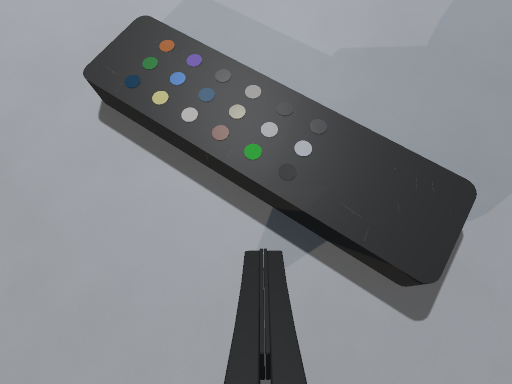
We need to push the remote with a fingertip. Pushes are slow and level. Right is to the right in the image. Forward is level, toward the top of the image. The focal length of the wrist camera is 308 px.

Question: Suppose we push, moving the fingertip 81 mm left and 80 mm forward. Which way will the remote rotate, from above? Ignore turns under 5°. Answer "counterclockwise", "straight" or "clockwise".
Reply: straight
